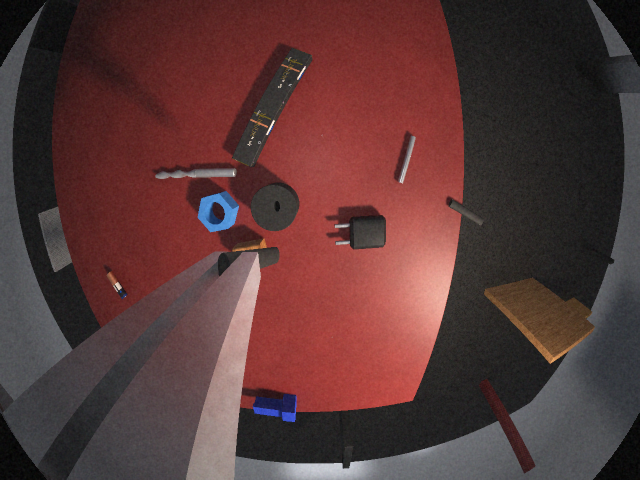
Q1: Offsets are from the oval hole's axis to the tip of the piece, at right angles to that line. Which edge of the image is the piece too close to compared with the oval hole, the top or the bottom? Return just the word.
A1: bottom

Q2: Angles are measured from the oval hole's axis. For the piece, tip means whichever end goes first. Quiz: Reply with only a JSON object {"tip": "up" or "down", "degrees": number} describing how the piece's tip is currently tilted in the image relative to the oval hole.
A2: {"tip": "down", "degrees": 19}

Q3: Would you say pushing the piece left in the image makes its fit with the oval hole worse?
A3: No

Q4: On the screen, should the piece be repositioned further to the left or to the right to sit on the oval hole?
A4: It should be repositioned further to the left.

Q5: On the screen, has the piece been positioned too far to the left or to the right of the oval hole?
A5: It has been positioned too far to the right.

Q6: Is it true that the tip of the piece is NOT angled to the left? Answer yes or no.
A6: yes

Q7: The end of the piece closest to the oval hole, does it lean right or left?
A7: It leans right.

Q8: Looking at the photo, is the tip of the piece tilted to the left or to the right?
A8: To the right.
